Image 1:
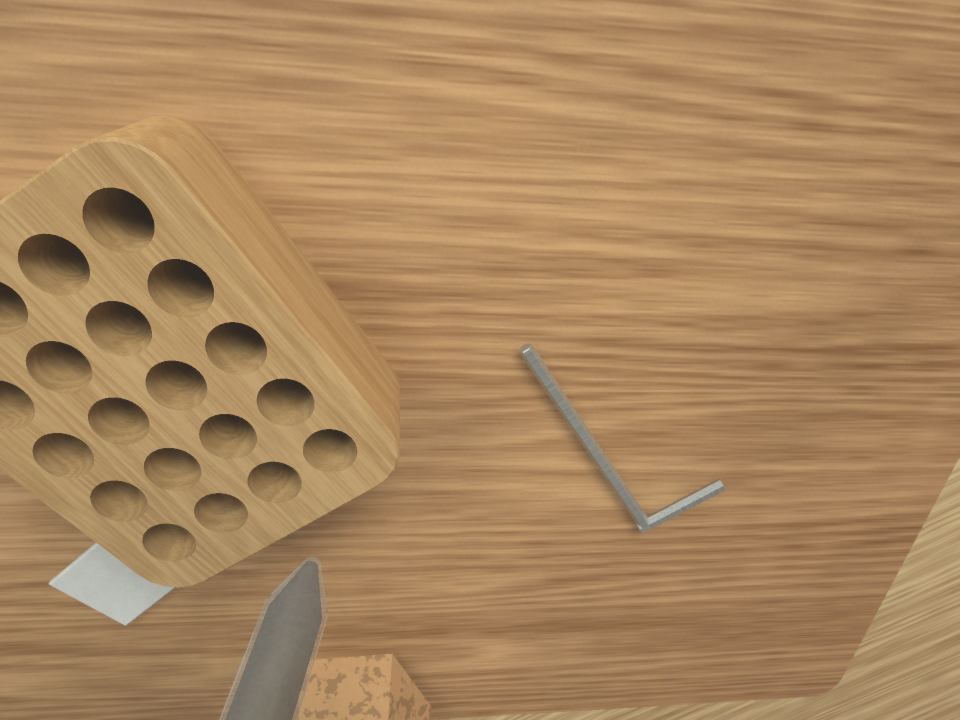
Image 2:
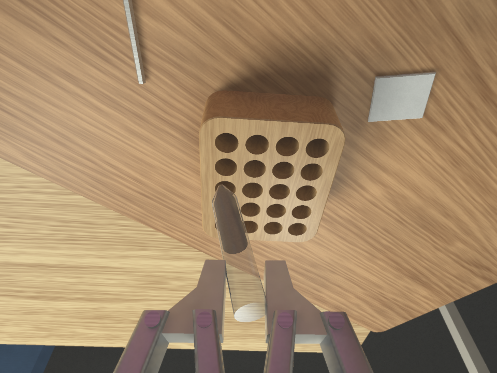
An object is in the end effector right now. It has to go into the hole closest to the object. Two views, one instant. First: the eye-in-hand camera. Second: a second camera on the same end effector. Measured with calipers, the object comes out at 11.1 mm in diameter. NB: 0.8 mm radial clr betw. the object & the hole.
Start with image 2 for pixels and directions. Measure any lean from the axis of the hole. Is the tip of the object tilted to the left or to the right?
The tip is tilted to the left.
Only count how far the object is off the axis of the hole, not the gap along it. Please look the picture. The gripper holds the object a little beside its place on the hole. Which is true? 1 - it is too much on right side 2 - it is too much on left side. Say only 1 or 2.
2
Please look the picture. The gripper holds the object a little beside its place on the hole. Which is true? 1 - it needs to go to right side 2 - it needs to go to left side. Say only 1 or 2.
1
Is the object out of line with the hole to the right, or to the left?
left
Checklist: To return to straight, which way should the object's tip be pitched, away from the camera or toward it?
The tip should be pitched 2.1° toward the camera.
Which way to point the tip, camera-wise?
Toward the camera.
